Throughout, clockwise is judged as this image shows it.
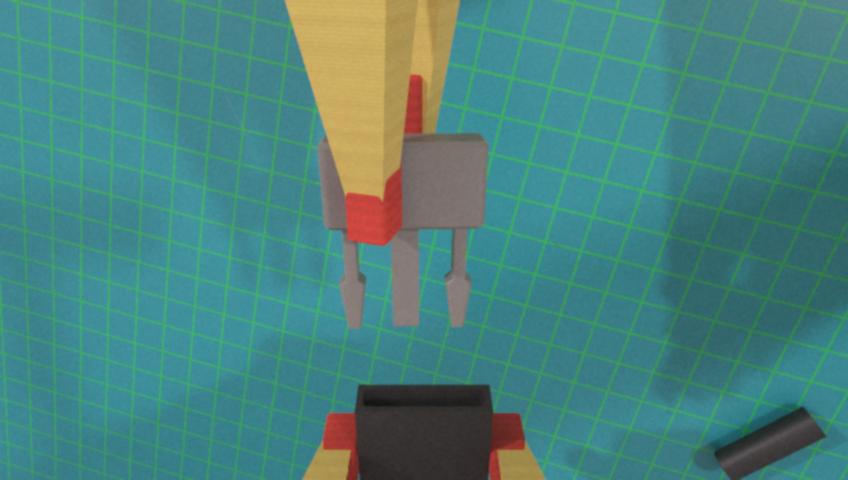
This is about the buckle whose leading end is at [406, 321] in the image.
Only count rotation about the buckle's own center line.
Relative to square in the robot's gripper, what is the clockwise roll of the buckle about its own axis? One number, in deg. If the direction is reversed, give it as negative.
-20

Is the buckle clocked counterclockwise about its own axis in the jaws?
yes
